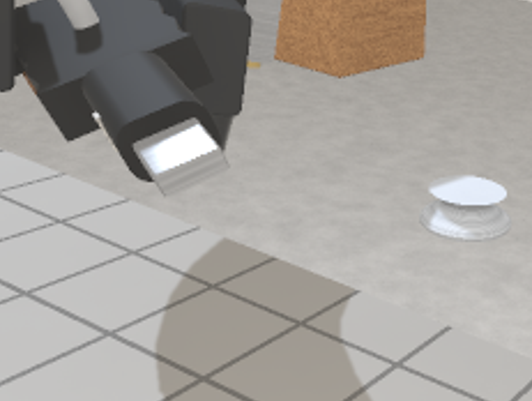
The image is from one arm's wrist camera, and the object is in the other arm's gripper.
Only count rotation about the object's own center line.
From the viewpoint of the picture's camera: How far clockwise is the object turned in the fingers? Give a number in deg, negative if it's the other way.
-30

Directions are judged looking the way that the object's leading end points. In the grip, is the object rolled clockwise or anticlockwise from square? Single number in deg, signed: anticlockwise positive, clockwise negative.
-30

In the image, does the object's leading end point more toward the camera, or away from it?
Toward

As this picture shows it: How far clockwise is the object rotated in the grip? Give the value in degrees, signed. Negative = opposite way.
-30
